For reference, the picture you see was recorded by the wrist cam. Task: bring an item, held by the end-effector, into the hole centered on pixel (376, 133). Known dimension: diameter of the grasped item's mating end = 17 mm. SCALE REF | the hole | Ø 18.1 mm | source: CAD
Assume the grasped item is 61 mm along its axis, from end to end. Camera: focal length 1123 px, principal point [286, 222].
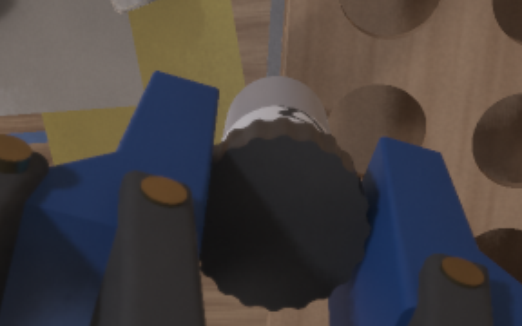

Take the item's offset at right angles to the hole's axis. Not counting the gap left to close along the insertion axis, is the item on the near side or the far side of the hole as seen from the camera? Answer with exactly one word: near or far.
near
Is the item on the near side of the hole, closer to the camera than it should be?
Yes
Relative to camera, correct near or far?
Far
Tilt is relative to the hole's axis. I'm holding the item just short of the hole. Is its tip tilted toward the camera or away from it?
Away from the camera.
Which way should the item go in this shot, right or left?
It should go right.
